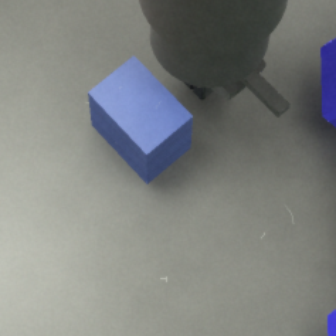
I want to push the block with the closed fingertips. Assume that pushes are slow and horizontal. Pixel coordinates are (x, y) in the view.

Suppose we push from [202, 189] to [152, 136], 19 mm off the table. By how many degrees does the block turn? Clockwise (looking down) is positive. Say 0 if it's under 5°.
0
